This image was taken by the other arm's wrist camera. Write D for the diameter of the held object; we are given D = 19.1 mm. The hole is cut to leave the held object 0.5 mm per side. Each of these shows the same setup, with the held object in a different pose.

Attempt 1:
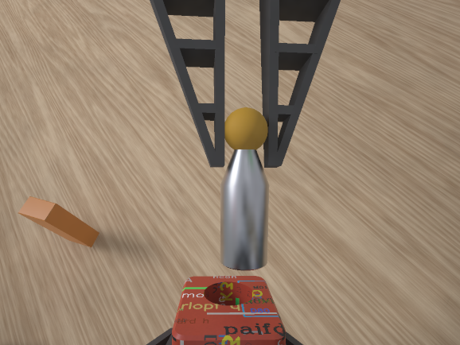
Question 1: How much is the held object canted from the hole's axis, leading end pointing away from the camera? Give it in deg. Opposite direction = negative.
0
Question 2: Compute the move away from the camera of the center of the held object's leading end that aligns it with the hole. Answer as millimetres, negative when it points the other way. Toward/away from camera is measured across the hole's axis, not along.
-2.7
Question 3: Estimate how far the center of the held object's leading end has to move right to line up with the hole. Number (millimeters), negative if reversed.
-5.9

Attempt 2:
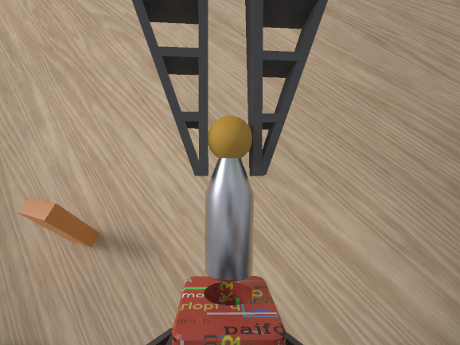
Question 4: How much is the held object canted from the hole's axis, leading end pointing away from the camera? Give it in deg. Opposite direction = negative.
0
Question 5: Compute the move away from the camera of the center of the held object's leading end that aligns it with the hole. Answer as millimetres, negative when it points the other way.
-0.4
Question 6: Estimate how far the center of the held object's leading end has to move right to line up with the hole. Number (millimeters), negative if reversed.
0.0

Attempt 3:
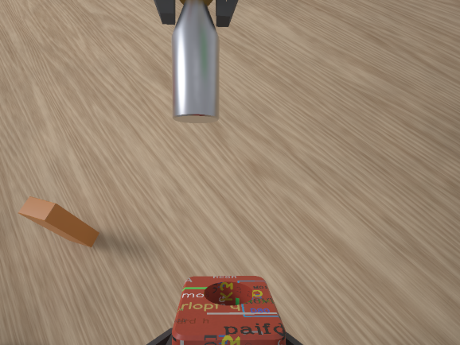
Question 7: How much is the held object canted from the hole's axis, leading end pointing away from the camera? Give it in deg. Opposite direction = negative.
-2
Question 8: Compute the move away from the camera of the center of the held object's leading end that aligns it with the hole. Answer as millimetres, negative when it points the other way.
-10.3
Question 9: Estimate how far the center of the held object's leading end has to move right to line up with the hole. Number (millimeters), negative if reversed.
+13.4
